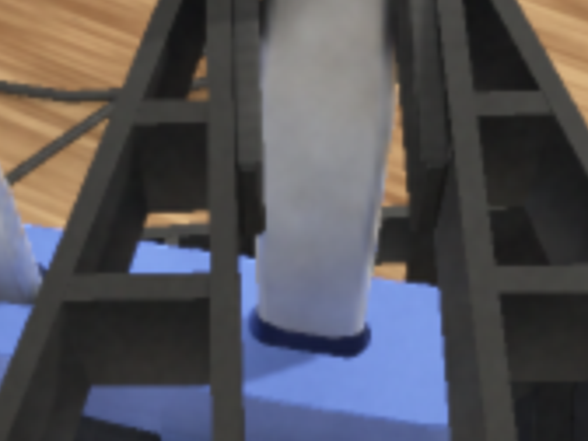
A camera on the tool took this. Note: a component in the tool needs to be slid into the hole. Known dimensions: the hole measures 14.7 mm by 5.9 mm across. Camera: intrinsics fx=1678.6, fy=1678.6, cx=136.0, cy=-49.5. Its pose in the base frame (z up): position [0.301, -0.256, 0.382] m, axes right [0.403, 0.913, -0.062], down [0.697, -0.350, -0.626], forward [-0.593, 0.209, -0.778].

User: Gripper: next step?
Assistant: It's lined up and straight, so slide it straight in.

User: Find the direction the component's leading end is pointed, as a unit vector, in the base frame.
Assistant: [-0.12, 0.06, -0.99]

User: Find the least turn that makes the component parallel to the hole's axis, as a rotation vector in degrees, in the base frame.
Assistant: [0, 0, 0]
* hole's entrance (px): [309, 328]
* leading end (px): [310, 324]
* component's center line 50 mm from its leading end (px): [320, 151]
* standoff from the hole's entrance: 0.6 mm
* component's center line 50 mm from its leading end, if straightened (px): [317, 148]
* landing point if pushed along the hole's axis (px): [310, 326]
